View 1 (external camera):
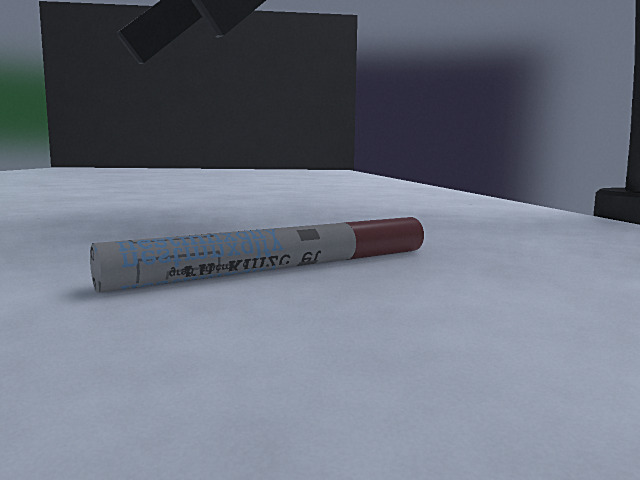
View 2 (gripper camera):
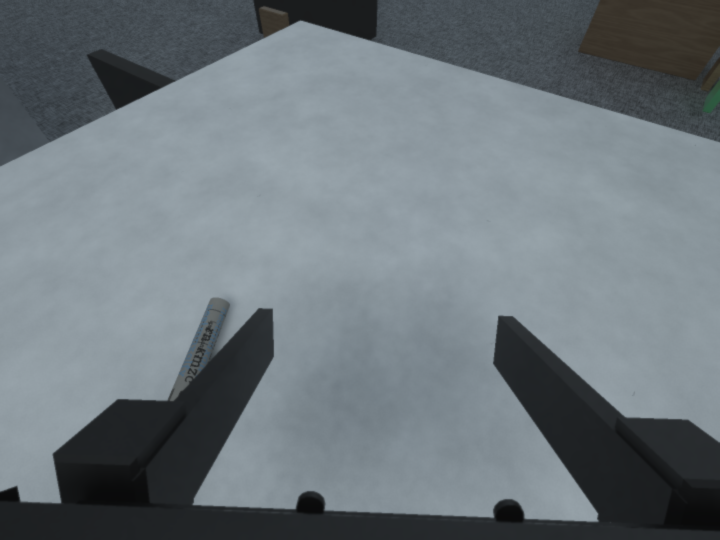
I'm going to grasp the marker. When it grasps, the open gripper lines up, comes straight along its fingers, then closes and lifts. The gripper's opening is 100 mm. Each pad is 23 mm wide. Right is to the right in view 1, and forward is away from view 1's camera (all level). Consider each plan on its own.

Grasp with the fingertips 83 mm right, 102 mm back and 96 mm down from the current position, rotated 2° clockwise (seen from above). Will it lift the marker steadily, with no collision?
Yes.

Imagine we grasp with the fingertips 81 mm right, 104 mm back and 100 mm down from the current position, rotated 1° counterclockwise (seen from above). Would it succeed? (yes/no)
yes

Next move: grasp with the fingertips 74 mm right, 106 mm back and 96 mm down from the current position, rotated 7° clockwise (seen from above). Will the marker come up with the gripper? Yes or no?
Yes

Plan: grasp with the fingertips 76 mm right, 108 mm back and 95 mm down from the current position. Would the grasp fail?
No

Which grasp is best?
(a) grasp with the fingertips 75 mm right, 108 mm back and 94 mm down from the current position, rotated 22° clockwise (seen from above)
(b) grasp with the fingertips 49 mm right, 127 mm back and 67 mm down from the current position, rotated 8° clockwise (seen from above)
(a)

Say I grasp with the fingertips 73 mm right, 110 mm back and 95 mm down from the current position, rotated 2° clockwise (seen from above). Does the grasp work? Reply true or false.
true
